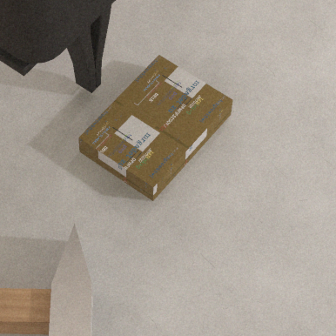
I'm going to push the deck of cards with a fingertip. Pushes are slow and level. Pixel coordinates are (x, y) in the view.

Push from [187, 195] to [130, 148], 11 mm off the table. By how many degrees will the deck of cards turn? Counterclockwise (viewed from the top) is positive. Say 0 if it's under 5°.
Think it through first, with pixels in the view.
In the view, it goes mostly left.
The center of mass is at [156, 125].
The push's line passes below the center of mass.
Pushing left, below the center of mass, turns it clockwise.
Answer: -31
